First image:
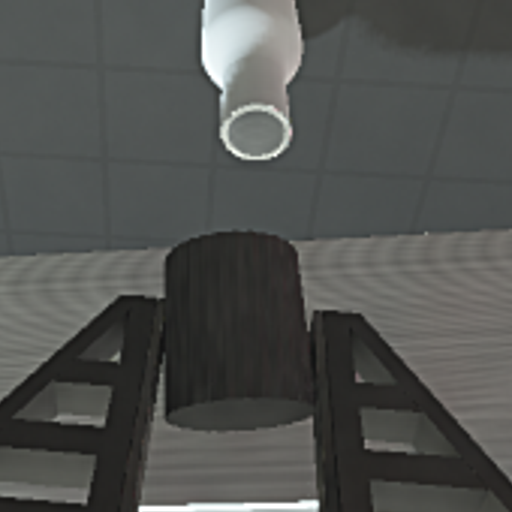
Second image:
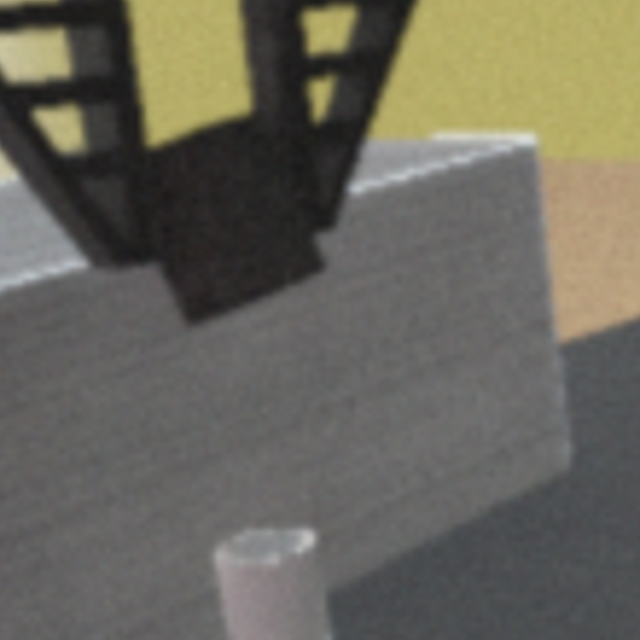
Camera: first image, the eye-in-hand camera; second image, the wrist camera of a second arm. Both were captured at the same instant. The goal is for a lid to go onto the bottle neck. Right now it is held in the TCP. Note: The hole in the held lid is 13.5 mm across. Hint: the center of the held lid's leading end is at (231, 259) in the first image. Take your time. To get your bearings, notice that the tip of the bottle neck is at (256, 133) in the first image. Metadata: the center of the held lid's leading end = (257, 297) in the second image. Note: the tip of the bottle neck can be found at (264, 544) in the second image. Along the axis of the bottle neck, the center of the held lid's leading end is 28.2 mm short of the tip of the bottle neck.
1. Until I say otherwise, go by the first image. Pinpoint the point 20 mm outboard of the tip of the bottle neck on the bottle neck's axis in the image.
(261, 219)

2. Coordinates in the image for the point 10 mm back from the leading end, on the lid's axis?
(236, 339)

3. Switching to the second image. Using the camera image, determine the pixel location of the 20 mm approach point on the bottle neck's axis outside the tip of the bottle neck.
(235, 377)

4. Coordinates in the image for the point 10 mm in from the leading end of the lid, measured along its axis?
(220, 213)

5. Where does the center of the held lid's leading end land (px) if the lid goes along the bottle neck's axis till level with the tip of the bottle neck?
(296, 534)

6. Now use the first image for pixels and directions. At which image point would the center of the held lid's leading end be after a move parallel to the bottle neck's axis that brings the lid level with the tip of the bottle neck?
(231, 129)

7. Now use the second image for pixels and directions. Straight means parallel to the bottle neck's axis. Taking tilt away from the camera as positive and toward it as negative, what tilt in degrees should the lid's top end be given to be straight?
-13°

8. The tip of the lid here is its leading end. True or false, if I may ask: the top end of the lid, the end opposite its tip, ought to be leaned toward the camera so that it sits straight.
True

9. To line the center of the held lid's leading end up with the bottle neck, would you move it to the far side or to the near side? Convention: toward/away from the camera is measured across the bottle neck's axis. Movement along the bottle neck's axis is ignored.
near side

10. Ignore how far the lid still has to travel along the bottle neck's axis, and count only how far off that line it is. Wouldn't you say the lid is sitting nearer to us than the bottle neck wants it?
No

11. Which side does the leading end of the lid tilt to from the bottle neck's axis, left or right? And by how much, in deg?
right, 15°

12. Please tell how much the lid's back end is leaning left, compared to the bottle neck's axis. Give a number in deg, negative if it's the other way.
15
